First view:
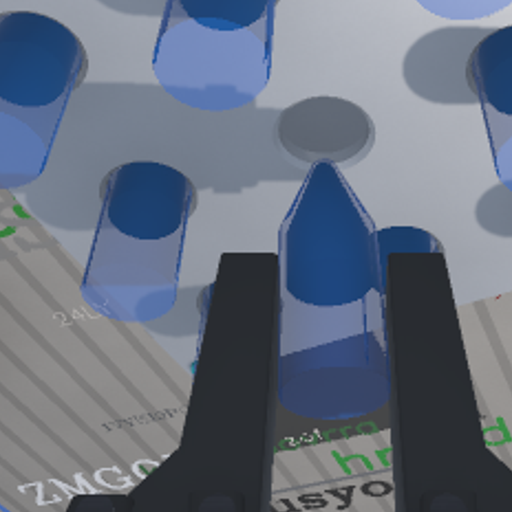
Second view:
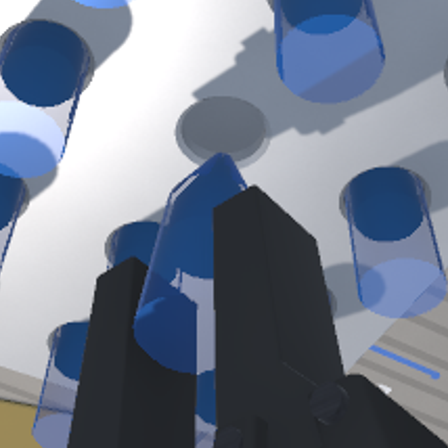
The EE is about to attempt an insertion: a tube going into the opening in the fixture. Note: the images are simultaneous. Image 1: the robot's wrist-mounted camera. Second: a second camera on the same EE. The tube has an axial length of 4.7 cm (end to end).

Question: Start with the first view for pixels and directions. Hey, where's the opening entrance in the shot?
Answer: (324, 135)
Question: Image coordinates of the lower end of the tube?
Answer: (323, 165)
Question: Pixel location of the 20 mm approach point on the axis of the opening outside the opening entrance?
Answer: (324, 206)
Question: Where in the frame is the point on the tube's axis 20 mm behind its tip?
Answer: (328, 250)
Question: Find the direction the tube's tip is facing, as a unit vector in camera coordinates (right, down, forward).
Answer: [-0.05, -0.70, 0.71]
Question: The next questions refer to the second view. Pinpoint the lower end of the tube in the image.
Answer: (222, 160)
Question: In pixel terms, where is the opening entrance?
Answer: (223, 134)
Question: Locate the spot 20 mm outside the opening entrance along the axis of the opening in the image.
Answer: (220, 197)
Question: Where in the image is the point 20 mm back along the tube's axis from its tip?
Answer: (209, 223)
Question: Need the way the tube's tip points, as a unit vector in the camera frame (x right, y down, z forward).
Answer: [0.14, -0.50, 0.86]
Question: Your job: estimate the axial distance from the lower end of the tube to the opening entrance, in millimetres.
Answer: 8.9
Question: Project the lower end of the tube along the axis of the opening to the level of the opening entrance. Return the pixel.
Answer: (223, 134)
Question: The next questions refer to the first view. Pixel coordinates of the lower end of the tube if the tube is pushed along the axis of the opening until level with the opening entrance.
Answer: (323, 135)
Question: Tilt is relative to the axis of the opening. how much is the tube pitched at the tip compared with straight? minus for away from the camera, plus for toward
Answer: +6°
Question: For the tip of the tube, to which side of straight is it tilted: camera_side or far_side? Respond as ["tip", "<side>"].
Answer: ["tip", "camera_side"]
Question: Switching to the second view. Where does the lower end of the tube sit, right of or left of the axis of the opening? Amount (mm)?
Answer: 0.1 mm right
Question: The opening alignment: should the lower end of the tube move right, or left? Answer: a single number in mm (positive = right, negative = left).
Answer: -0.1
